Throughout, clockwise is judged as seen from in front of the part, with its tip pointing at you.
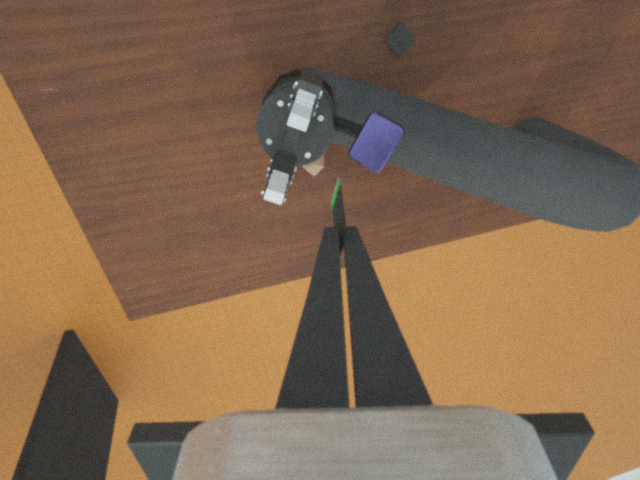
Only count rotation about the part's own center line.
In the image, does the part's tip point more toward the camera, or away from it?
Away
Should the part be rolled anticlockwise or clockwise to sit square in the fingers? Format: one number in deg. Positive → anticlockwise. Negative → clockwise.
-17
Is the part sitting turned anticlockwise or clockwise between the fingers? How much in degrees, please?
17 deg anticlockwise
